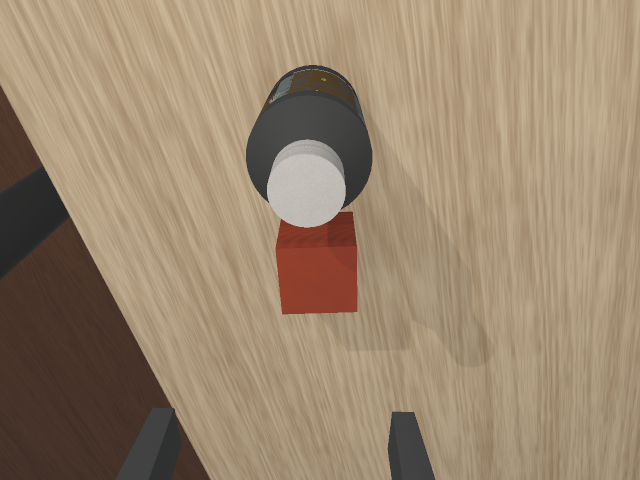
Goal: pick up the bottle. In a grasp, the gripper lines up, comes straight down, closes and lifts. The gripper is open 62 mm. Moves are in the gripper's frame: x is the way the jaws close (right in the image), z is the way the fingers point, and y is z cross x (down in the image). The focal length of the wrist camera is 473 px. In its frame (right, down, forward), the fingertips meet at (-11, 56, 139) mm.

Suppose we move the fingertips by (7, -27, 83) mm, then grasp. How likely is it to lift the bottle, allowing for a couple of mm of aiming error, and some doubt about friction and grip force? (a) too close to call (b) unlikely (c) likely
b

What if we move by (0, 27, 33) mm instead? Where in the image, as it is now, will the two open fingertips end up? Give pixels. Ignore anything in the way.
(211, 405) and (373, 408)
